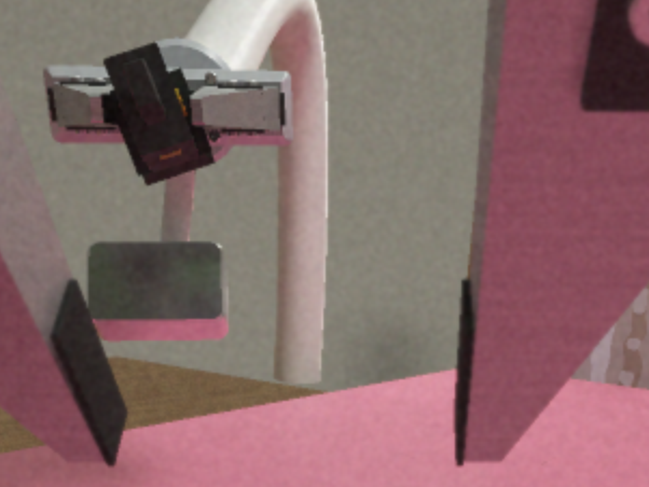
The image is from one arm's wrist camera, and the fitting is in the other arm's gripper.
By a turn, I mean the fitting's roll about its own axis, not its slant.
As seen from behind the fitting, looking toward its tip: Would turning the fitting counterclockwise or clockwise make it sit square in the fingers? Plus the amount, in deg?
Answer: 19° counterclockwise
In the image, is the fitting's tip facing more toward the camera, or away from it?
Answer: toward
